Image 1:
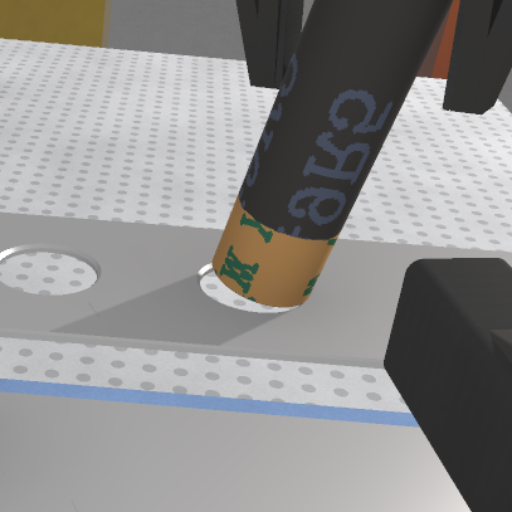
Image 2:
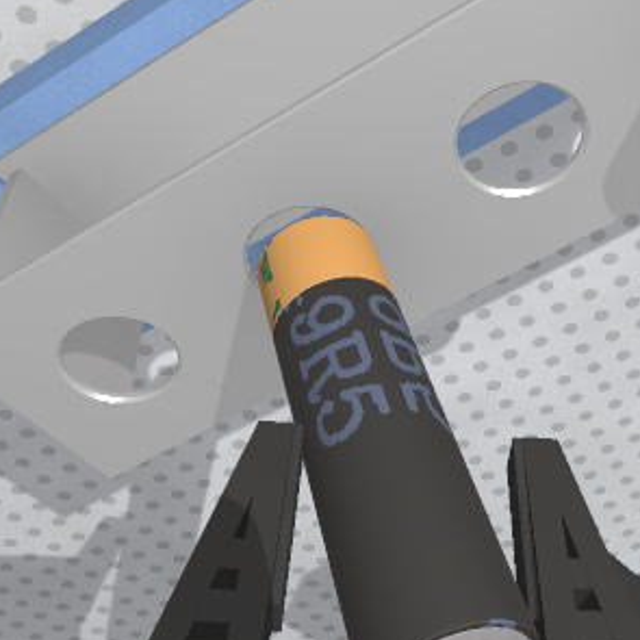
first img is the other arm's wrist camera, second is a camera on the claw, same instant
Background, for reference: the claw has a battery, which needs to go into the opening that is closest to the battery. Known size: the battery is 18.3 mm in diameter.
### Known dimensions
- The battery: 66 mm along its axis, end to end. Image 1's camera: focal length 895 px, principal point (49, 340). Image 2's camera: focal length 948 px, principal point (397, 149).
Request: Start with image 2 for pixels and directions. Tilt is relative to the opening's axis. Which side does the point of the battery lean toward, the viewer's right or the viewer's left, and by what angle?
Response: The viewer's left, 10.9°
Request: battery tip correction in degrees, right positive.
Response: 10.9
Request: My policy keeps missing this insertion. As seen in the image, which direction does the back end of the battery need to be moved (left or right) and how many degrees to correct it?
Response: Left, 10.9 degrees
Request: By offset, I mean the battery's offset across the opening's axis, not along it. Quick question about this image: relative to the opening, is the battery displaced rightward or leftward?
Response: It's displaced rightward.
